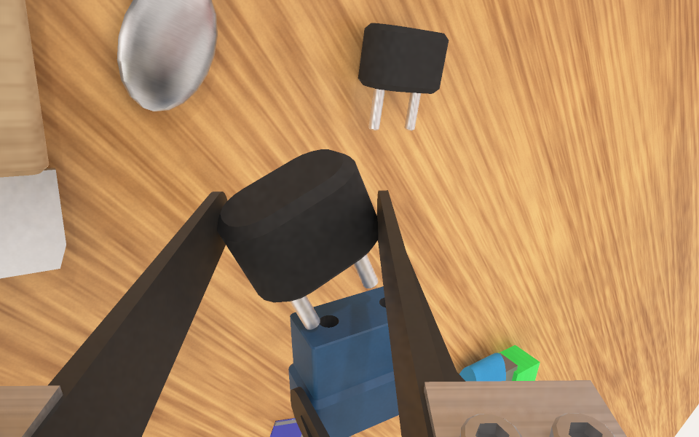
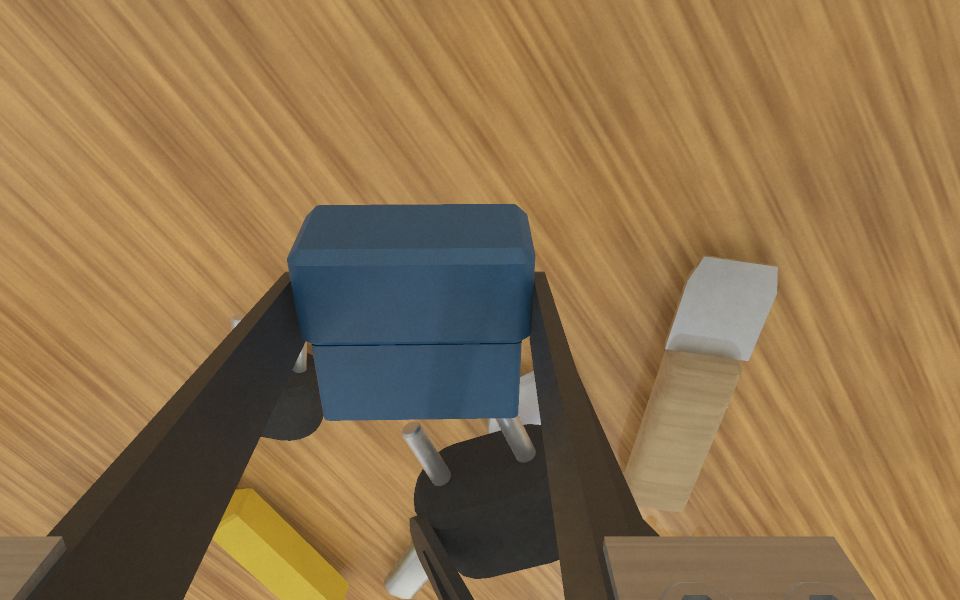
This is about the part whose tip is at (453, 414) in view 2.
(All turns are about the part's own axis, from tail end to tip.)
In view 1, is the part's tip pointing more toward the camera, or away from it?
Away

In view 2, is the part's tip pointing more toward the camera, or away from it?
Toward

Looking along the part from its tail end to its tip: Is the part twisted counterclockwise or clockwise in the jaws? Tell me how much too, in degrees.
29° counterclockwise

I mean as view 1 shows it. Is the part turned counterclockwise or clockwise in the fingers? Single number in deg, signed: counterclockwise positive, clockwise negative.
+29
